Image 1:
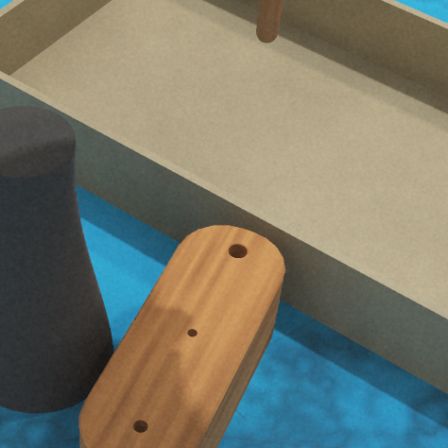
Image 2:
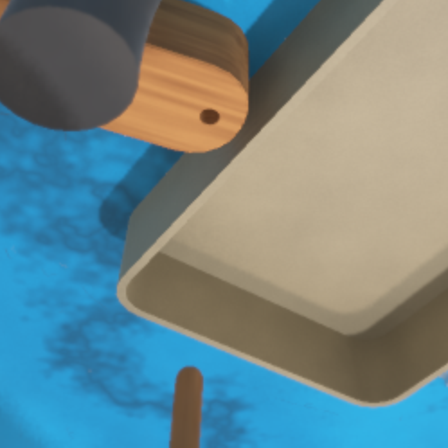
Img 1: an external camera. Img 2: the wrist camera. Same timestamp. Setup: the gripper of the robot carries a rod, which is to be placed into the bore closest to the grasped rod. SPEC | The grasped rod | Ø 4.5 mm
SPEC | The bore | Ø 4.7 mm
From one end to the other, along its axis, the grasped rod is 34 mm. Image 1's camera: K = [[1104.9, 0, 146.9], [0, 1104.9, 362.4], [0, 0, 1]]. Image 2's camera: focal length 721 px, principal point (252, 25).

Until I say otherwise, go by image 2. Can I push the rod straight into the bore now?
Yes. It's lined up and straight, so slide it straight in.
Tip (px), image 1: (265, 40)
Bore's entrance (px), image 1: (237, 250)
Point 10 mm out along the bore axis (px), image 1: (241, 221)
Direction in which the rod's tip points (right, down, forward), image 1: [-0.03, 0.61, 0.79]
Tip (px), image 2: (190, 368)
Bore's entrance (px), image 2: (209, 117)
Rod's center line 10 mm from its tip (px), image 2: (185, 431)
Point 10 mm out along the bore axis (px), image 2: (207, 146)
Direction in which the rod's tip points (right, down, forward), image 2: [0.00, -0.55, 0.84]
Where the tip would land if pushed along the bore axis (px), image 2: (209, 117)
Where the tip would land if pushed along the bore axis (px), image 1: (237, 250)
